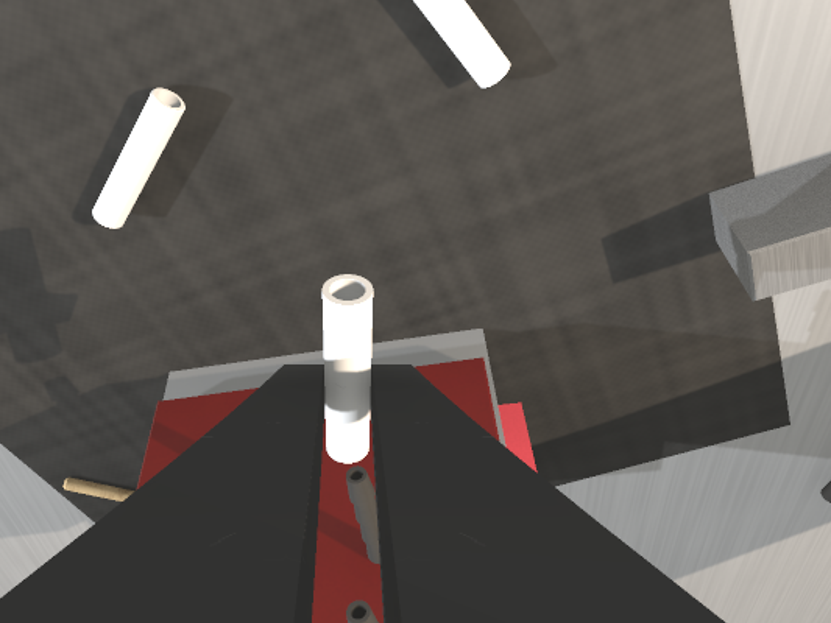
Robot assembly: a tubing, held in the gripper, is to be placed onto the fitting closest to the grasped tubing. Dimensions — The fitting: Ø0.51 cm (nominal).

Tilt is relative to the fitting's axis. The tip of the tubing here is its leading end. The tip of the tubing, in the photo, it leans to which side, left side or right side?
left
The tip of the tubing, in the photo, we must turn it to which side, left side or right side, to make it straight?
right
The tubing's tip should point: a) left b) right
b
